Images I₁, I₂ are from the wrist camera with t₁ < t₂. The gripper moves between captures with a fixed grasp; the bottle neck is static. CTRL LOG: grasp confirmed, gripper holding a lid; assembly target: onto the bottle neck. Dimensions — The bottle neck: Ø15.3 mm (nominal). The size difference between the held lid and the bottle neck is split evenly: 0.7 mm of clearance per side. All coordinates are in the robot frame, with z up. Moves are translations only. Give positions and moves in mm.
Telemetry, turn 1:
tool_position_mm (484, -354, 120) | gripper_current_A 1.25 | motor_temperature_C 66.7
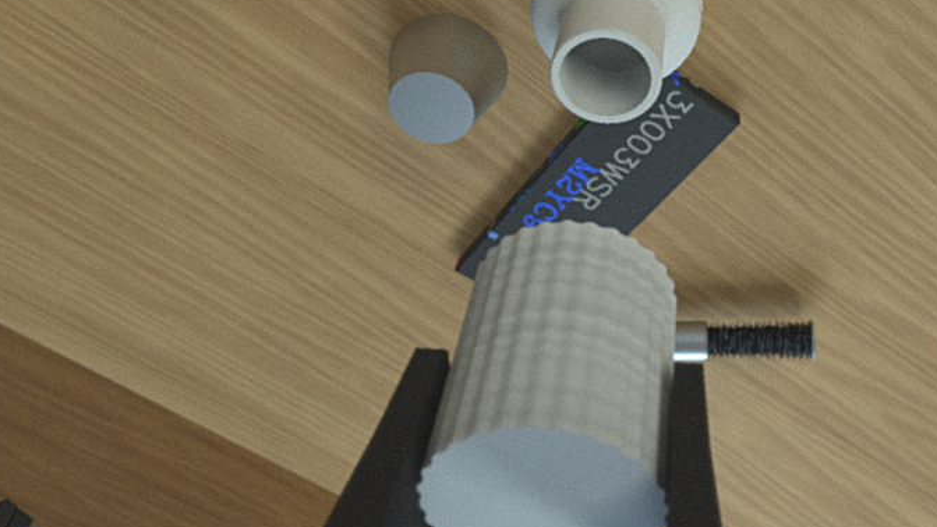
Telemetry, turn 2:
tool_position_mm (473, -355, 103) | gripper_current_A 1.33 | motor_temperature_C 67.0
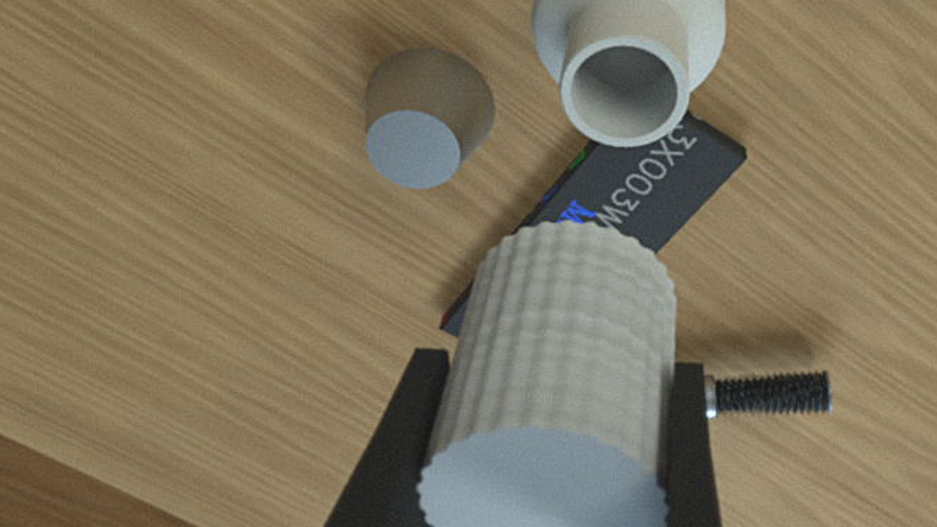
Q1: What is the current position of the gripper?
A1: (473, -355, 103)

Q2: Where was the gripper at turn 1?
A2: (484, -354, 120)

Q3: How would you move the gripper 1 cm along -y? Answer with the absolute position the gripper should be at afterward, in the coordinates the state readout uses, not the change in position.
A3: (473, -365, 103)

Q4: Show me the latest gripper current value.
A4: 1.33 A
